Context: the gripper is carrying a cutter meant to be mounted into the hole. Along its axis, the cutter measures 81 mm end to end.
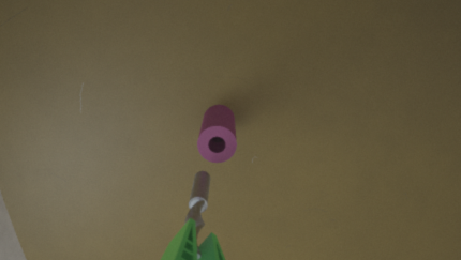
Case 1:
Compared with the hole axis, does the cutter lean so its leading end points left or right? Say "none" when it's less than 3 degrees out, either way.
none

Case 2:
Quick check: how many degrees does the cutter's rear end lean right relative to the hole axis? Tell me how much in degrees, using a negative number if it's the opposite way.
-1

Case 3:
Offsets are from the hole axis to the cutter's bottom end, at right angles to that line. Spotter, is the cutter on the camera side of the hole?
No

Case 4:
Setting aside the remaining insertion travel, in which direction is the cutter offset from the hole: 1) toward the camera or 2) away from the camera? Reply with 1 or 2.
2

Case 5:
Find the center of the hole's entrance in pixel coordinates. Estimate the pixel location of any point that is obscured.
(217, 144)

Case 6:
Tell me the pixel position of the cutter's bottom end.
(202, 177)

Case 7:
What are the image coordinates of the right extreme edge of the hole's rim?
(225, 145)

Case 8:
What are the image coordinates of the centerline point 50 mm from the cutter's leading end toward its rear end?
(195, 219)

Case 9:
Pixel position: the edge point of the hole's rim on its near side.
(218, 136)

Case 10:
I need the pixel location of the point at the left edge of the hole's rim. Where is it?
(208, 143)

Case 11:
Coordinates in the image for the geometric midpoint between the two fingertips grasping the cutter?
(192, 238)

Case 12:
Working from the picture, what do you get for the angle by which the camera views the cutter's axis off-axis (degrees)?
24 degrees

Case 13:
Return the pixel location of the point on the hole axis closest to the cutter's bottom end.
(216, 147)

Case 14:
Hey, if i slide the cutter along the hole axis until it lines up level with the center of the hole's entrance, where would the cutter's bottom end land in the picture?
(203, 174)
